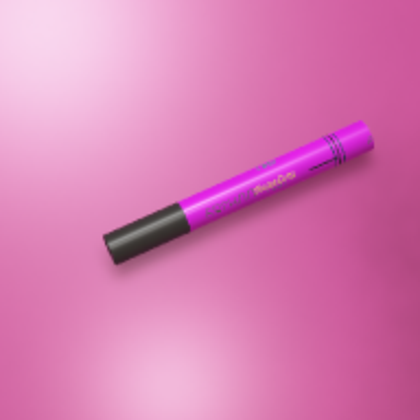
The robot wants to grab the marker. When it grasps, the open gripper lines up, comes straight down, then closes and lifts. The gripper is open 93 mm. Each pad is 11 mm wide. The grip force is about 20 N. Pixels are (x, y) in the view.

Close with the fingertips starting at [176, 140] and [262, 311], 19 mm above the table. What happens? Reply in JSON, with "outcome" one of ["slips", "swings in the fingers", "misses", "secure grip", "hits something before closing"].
{"outcome": "misses"}
